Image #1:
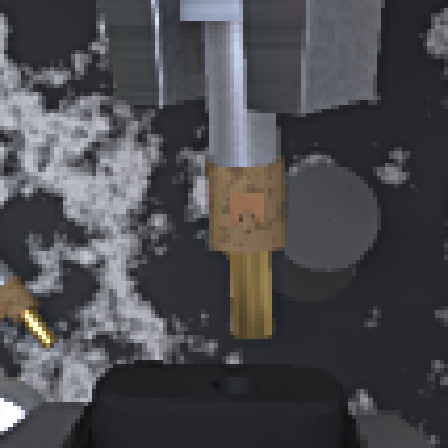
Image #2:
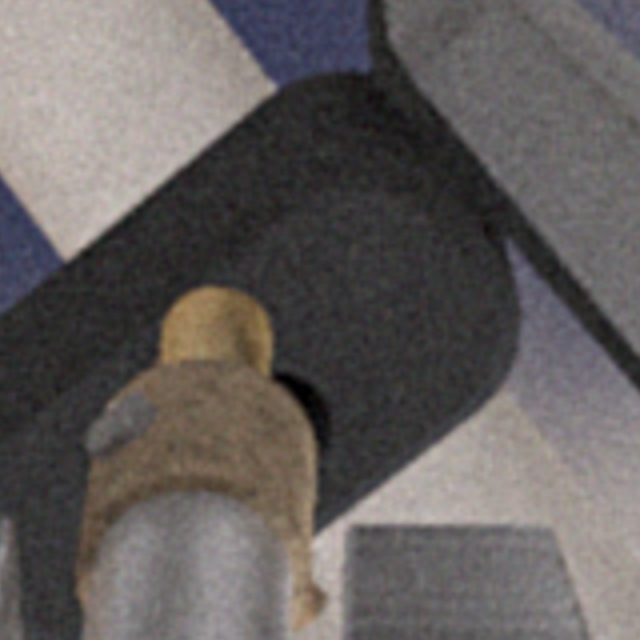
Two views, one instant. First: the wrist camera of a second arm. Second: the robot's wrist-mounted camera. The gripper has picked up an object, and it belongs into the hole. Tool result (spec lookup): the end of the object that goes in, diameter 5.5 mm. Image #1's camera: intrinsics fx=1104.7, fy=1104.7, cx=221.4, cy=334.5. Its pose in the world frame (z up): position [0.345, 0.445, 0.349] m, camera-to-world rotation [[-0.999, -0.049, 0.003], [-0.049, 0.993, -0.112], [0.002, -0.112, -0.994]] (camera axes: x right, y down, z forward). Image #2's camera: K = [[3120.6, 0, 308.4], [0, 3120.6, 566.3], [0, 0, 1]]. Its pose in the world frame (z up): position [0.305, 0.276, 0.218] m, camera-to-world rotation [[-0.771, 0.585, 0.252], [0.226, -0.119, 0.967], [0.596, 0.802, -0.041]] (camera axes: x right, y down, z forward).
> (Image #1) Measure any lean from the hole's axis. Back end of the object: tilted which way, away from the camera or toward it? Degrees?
Toward the camera, 2°
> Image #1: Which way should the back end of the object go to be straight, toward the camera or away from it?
Away from the camera, by 2°.
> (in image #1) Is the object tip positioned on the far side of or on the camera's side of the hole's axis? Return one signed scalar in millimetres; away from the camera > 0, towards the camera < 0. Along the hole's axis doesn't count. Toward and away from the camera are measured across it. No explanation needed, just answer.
7.4
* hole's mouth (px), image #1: (234, 385)
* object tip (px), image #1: (253, 333)
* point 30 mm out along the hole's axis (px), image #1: (242, 155)
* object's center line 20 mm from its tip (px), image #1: (246, 188)
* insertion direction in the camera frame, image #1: [-0.03, 0.95, 0.31]
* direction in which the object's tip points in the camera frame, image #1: [0.06, 0.94, 0.33]
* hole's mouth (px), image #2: (273, 425)
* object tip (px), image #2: (217, 334)
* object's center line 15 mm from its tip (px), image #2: (202, 480)
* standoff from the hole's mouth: 4.8 mm
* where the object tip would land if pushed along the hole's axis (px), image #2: (217, 299)
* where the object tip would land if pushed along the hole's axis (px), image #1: (252, 366)
